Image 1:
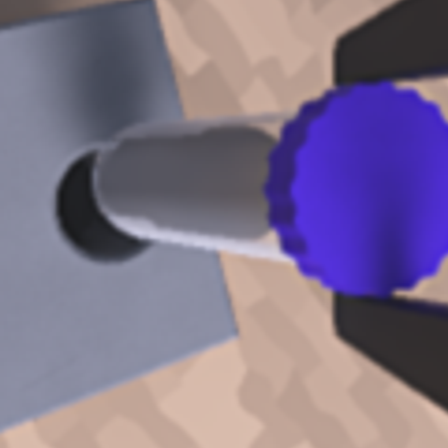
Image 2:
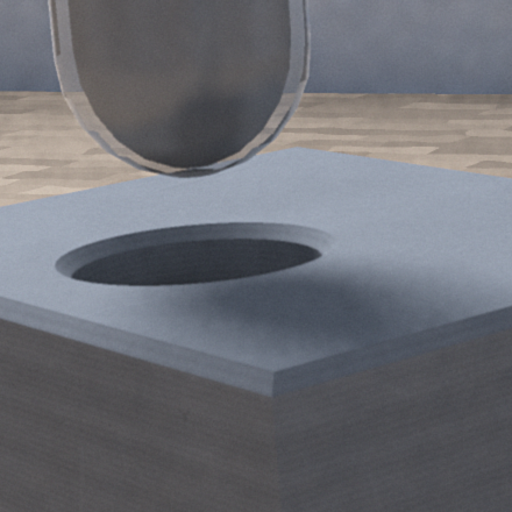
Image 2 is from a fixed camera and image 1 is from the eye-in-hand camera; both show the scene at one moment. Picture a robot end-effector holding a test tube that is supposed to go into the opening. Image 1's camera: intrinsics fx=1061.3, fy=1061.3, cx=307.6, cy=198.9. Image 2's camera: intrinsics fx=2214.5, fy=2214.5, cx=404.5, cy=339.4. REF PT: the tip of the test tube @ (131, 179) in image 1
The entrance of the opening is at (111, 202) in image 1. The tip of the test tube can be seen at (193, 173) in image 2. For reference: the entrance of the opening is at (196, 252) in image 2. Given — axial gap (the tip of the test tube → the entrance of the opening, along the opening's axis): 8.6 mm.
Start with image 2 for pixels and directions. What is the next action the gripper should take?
Shift the test tube 5.3 mm farther from the camera. Then slide it straight in.
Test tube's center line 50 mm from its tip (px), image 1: (238, 183)
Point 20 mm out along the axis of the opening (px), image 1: (146, 205)
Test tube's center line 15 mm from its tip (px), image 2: (179, 9)
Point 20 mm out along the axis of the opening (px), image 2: (176, 42)
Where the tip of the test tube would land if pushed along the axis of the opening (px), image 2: (201, 263)
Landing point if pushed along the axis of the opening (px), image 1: (116, 178)
